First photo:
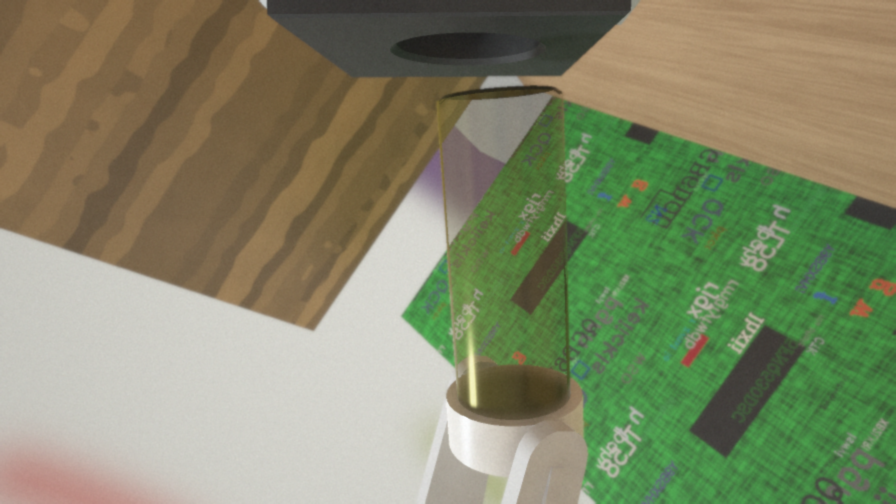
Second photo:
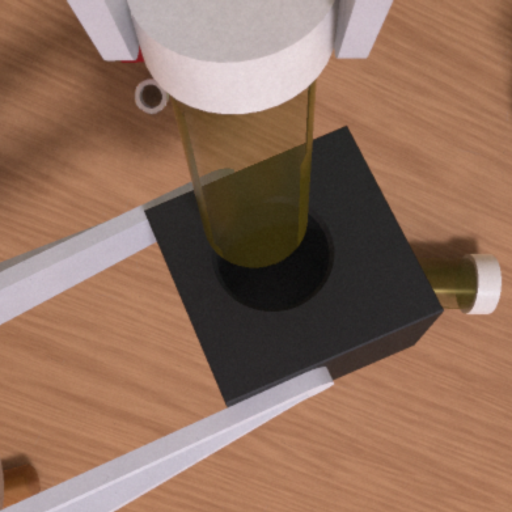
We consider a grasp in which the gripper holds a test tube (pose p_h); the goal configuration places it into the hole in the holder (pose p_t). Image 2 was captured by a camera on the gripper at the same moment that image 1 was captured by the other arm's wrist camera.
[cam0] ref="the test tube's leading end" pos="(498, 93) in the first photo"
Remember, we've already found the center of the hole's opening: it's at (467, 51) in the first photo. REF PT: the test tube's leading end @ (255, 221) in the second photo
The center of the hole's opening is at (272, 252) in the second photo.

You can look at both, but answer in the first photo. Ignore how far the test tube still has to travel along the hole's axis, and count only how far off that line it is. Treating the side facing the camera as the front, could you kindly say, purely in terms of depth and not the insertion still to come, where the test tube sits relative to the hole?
In front of it

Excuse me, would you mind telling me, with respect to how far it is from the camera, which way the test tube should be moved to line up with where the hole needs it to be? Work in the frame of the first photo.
Farther from the camera

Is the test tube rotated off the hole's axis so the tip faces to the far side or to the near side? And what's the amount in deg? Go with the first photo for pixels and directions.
1° to the near side

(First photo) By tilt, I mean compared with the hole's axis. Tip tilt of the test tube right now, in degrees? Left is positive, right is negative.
+4°

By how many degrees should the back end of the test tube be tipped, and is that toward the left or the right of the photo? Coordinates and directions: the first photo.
4°, toward the left.
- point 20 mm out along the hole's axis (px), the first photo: (467, 143)
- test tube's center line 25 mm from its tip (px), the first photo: (504, 206)
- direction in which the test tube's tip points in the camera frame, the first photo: [-0.07, -0.98, -0.19]
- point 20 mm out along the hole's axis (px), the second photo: (271, 224)
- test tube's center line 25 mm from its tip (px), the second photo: (250, 172)
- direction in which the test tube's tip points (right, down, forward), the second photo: [0.08, 0.30, 0.95]
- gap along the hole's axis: 9 mm
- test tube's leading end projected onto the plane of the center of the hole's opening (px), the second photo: (256, 234)
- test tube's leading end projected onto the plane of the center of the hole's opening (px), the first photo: (499, 49)

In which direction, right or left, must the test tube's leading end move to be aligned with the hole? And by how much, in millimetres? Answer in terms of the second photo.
4 mm right

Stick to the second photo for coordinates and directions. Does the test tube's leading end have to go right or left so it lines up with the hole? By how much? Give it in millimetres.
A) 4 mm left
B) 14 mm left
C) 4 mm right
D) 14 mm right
C

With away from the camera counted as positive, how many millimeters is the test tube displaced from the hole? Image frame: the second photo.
6 mm

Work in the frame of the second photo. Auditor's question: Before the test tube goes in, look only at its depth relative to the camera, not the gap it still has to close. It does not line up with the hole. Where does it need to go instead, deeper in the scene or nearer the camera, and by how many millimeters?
Nearer the camera, 6 mm
